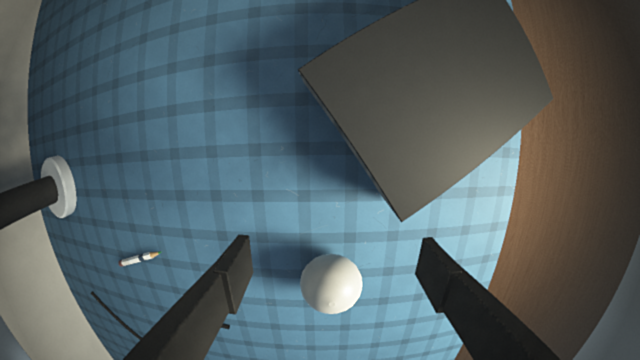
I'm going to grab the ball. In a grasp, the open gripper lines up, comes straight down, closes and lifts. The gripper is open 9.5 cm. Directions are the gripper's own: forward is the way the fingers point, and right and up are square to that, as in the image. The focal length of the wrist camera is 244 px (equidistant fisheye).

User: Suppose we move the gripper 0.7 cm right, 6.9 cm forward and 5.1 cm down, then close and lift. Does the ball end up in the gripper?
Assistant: Yes.

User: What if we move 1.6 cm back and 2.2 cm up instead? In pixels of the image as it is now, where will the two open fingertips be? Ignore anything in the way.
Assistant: [238, 231] and [437, 234]

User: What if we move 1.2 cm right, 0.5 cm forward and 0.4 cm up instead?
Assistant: [273, 245] and [434, 245]

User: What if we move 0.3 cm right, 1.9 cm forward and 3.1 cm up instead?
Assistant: [261, 192] and [420, 195]
